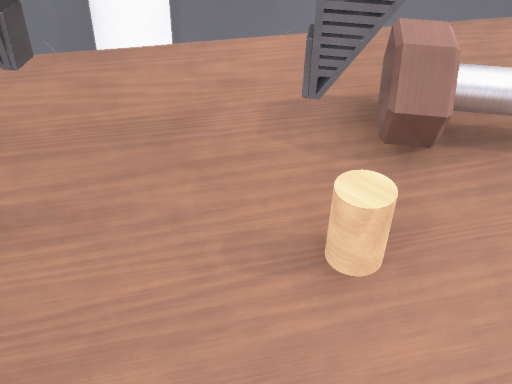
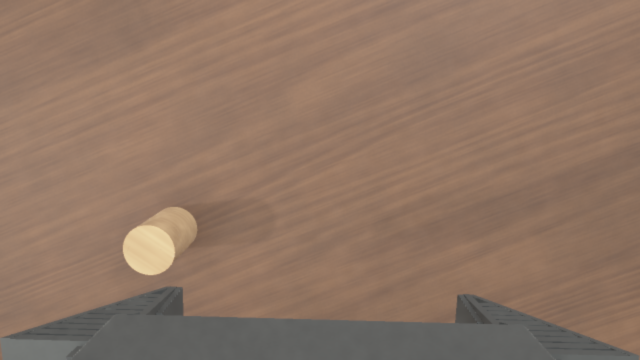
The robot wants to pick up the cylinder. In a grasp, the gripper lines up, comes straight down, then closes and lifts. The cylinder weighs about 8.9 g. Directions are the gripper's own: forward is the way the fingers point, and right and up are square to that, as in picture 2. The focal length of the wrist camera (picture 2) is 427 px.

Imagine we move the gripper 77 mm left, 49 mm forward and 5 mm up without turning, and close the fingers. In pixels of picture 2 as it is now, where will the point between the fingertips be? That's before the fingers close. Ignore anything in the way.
(162, 244)

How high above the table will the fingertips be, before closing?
20 mm

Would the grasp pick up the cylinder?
Yes.

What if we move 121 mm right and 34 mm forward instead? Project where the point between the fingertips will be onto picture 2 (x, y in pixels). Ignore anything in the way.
(587, 277)

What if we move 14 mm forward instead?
(319, 289)

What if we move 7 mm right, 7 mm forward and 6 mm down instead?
(335, 311)

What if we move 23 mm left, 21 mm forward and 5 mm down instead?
(266, 292)
